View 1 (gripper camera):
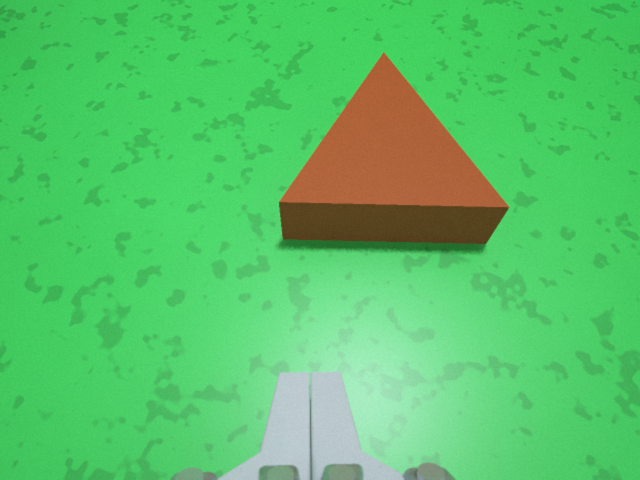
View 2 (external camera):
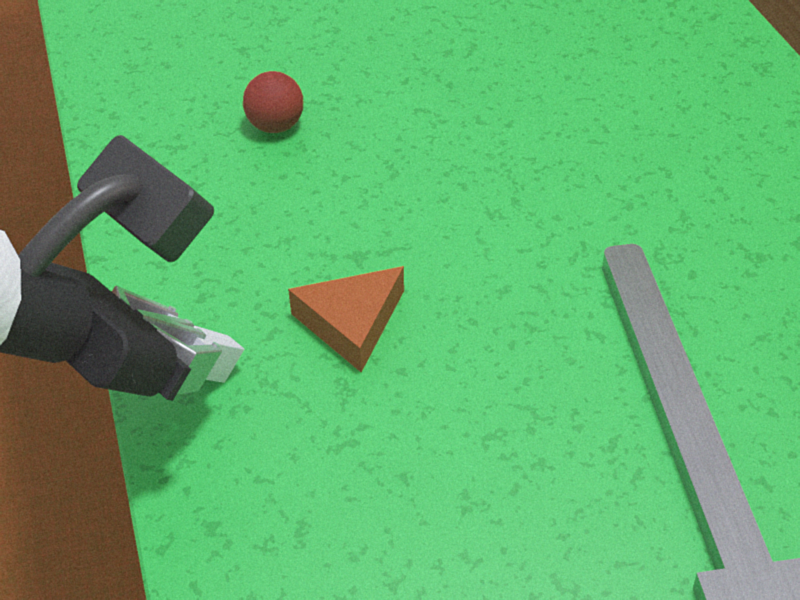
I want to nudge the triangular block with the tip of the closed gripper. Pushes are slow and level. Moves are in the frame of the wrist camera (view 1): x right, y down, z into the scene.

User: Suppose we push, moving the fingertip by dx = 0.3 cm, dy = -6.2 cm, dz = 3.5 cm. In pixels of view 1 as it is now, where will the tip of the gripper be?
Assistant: (320, 188)

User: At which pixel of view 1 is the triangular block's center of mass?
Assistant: (385, 168)

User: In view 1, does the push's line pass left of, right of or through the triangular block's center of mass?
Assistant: Left of it

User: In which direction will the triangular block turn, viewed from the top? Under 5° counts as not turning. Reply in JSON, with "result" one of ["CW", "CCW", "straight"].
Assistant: {"result": "CW"}
